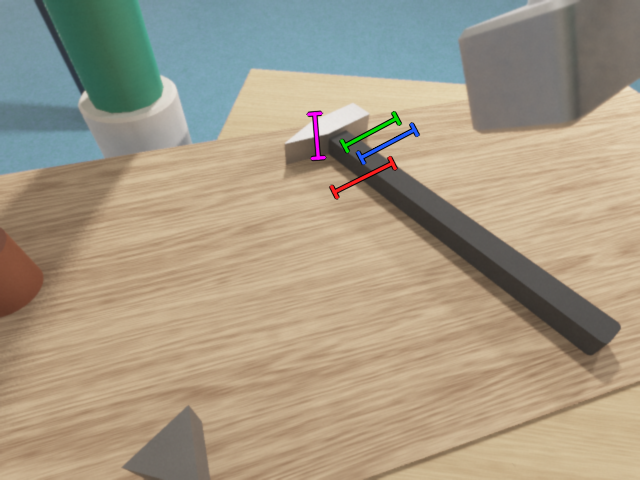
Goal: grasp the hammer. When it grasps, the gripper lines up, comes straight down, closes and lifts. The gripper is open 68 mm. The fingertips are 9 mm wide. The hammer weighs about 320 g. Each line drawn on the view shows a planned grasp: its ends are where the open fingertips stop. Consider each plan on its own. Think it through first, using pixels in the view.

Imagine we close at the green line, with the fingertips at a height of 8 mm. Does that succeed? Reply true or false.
Open fingertips: (344, 146) and (396, 118)
Way in: a finger hits the hammer at (348, 141).
Answer: false

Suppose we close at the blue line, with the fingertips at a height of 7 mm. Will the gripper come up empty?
Open fingertips: (360, 157) and (414, 129)
Way in: a finger hits the hammer at (365, 152).
Answer: Yes.
